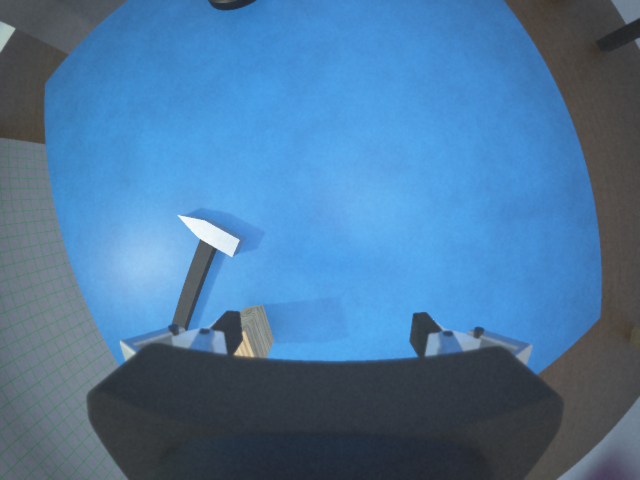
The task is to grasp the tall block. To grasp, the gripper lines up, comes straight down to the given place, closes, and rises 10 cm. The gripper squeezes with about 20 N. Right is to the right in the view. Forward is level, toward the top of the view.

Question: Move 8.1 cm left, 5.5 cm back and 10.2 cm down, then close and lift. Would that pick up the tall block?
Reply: Yes.

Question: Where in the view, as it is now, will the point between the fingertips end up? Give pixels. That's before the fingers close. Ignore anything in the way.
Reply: (240, 328)

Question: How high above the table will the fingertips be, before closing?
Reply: 5.8 cm
